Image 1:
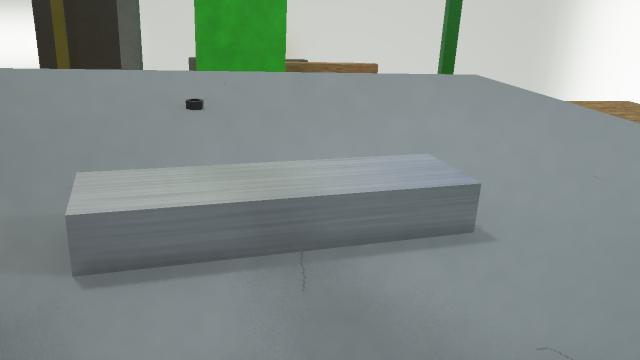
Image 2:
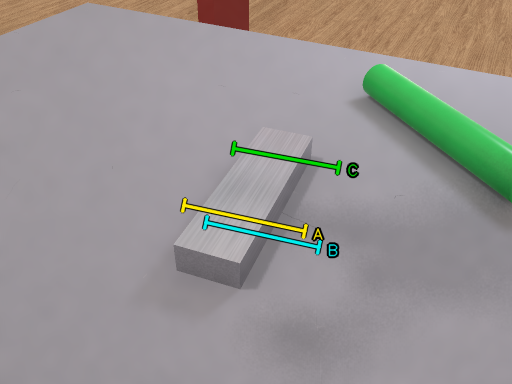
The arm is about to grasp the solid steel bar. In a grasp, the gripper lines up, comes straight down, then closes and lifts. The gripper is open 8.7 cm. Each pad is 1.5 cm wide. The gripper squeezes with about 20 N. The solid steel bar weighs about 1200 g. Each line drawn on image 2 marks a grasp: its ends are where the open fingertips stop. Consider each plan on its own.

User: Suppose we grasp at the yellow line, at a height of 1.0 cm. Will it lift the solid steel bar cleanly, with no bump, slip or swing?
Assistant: No.

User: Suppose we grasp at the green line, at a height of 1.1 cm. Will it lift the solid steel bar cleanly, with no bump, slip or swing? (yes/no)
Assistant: no
